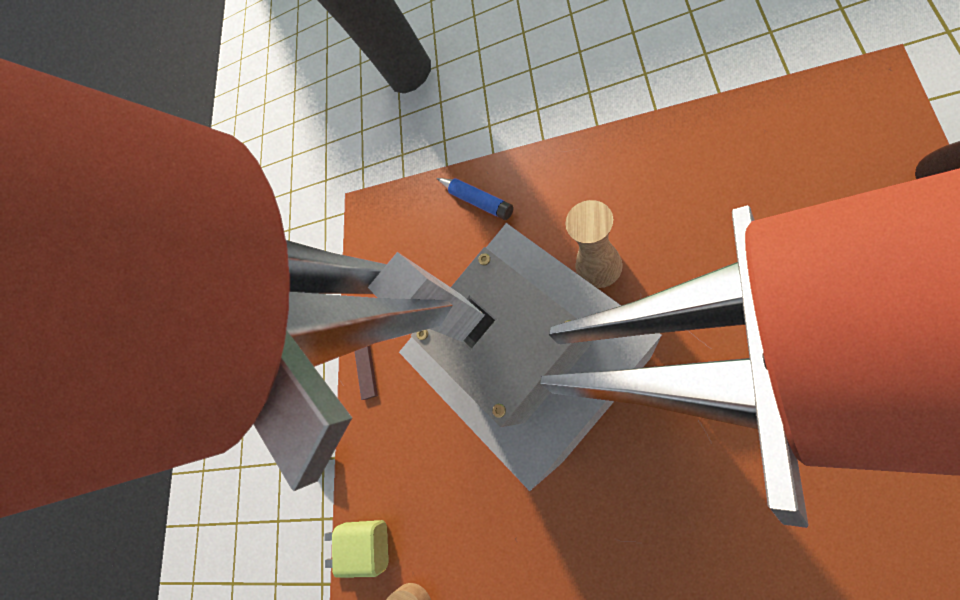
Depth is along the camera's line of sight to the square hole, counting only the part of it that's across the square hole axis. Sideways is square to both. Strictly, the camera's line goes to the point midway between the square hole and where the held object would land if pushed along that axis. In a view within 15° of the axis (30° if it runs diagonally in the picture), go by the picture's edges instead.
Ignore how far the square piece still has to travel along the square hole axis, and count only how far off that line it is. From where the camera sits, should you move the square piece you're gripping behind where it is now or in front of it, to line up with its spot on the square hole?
Behind
